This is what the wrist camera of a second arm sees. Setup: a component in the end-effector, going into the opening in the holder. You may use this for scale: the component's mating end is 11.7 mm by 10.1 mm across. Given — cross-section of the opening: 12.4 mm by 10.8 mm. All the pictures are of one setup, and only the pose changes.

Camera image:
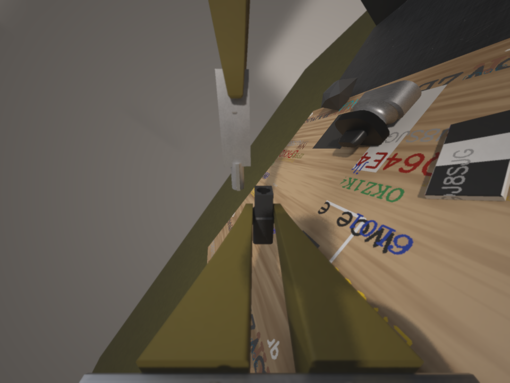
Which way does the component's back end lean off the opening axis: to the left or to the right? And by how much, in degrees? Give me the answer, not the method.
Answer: 1° left

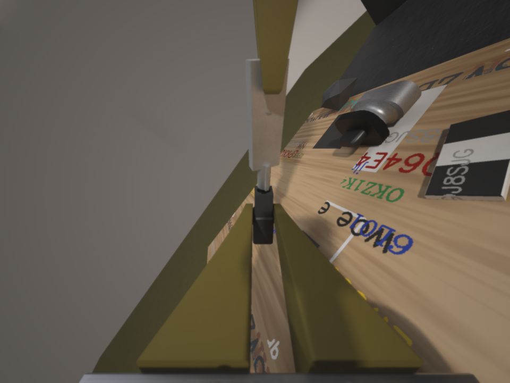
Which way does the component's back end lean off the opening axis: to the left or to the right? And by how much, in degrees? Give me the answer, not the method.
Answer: 0°

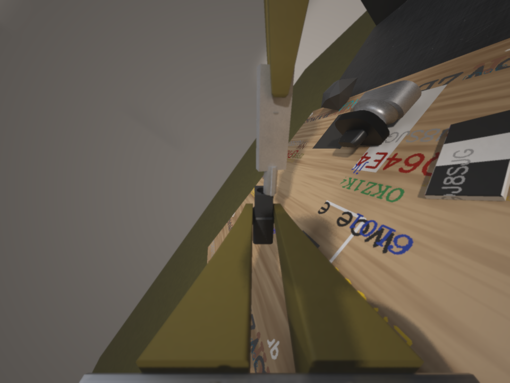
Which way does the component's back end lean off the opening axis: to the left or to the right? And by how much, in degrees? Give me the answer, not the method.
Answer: 0°

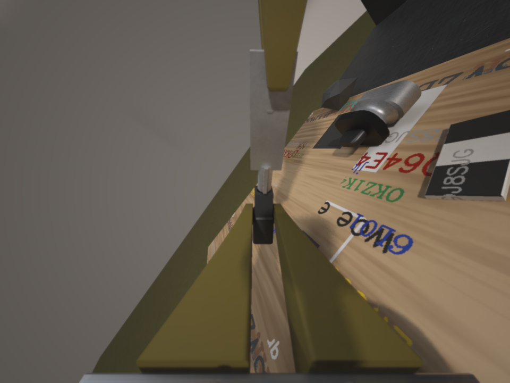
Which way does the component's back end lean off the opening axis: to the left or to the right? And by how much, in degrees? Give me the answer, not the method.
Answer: 2° right

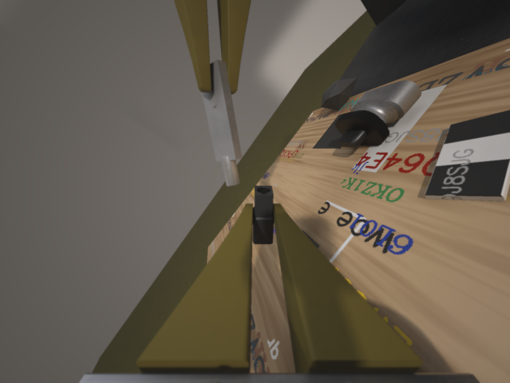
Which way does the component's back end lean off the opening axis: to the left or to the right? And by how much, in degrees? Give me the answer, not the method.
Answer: 9° left

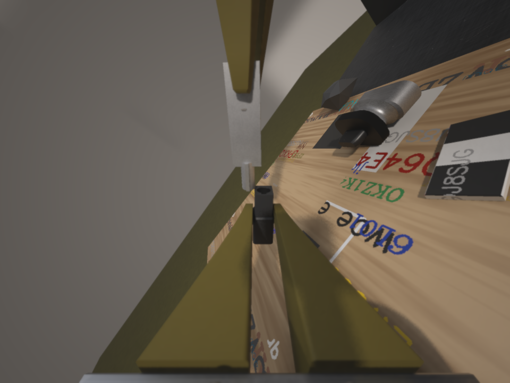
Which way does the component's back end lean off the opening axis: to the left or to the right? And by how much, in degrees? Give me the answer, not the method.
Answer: 2° left

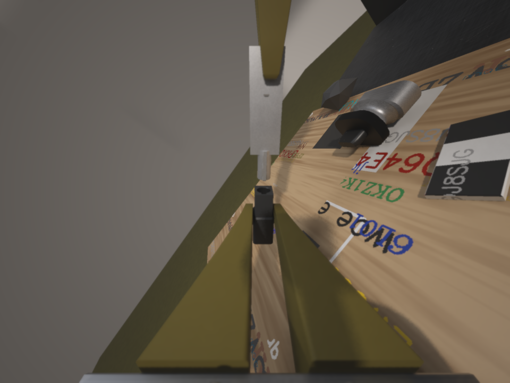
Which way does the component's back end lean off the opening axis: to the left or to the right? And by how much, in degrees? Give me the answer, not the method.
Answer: 0°

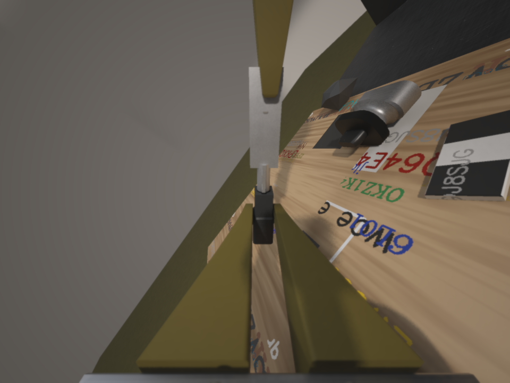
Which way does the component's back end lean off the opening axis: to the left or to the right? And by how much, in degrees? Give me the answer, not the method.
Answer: 0°
